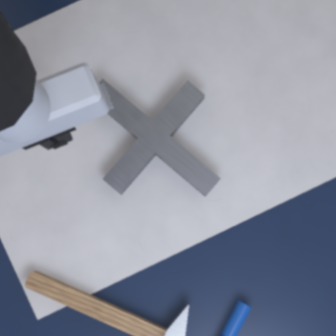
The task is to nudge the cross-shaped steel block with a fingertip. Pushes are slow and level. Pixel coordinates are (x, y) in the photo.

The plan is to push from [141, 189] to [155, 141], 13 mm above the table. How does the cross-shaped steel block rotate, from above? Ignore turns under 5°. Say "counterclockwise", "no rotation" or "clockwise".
no rotation
